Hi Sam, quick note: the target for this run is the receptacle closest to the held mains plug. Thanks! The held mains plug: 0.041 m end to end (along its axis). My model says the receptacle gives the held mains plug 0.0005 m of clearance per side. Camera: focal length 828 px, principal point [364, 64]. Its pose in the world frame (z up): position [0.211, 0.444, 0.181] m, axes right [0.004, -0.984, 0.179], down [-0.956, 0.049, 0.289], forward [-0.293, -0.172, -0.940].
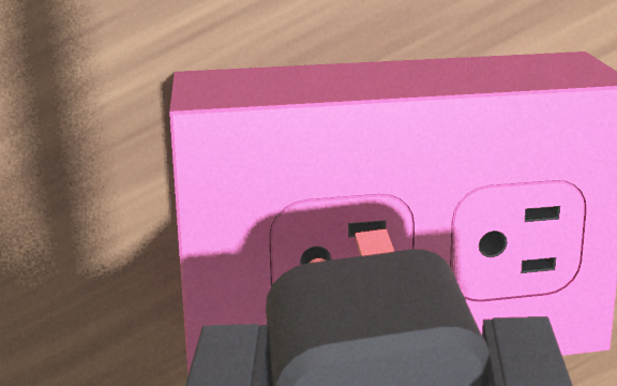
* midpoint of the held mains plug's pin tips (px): [346, 263]
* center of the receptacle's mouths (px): [343, 257]
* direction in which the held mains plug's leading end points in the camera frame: [-0.18, -0.37, 0.91]
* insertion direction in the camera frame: [-0.18, -0.29, 0.94]
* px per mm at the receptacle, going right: 4.7

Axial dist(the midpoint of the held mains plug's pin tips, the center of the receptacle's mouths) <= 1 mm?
no
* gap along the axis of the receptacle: 7.5 mm
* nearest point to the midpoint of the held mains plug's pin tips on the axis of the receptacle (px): [348, 276]
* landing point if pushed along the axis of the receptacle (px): [340, 244]

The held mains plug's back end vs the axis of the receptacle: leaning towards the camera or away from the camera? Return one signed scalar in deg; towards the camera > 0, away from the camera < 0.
-5

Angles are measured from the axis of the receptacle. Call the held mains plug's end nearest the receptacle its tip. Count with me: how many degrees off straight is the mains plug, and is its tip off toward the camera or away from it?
5 degrees, toward the camera.

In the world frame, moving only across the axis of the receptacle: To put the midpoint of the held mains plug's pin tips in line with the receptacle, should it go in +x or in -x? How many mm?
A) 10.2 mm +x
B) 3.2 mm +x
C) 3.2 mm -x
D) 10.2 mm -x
C

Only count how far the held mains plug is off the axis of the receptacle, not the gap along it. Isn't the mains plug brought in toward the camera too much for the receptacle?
Yes

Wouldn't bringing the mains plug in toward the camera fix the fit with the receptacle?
No

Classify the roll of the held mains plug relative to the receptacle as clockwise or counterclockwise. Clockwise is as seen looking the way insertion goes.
counterclockwise

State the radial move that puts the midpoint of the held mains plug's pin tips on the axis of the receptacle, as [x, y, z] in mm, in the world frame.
[-3.2, -0.5, 0.0]

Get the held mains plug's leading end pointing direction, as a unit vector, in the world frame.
[0.09, 0.01, -1.00]

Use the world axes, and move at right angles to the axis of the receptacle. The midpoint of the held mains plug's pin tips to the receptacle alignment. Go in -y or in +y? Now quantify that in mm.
-y, 0.5 mm
